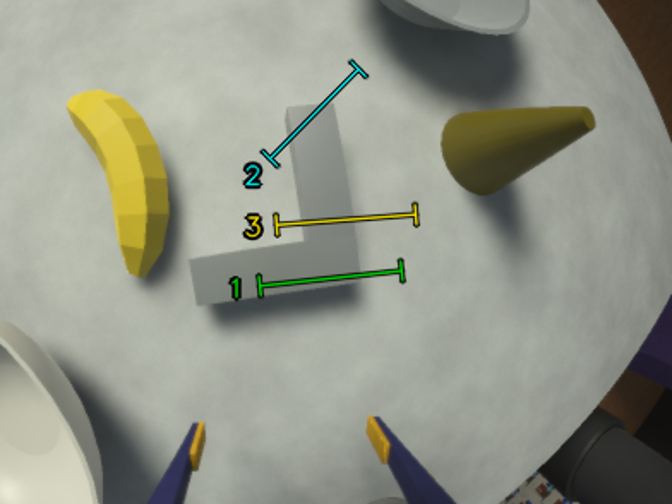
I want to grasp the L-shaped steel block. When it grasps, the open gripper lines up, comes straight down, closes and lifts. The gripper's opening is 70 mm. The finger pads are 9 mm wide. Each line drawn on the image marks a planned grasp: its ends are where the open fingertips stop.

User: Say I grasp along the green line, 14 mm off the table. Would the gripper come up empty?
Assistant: Yes.
